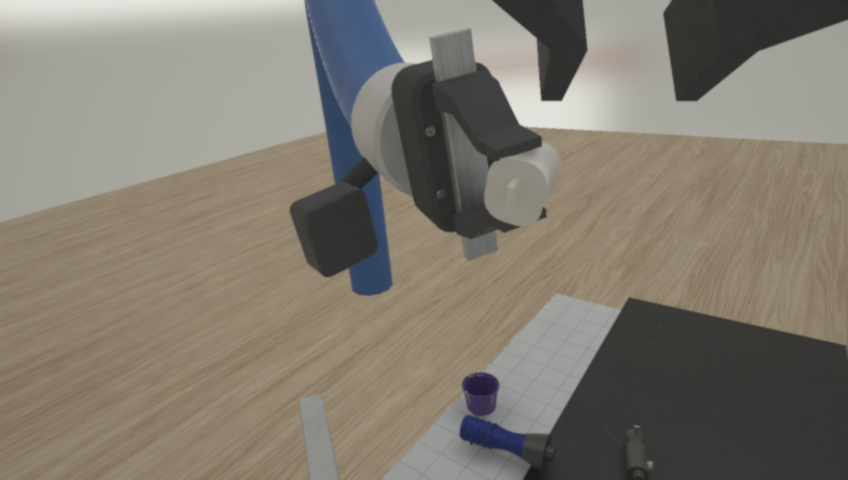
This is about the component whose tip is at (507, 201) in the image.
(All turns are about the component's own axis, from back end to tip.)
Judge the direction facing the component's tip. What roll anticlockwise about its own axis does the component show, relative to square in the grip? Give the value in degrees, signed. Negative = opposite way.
-15.5
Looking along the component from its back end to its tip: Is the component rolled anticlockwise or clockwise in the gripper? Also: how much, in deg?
Anticlockwise, 15.5°
